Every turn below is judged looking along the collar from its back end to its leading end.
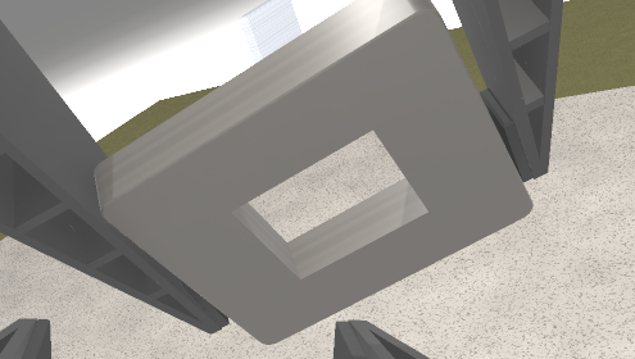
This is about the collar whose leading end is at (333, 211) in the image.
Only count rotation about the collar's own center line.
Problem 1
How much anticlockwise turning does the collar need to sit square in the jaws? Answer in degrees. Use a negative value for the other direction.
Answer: +4.4
